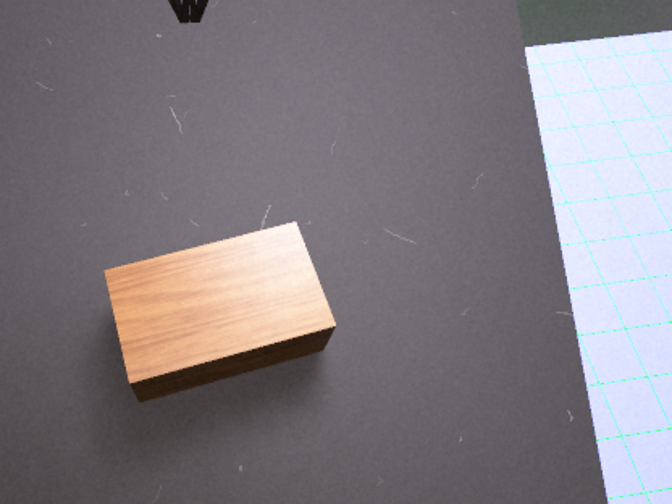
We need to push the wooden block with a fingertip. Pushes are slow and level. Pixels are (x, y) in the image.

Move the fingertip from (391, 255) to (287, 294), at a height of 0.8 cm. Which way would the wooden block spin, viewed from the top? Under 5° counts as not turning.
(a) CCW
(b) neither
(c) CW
b
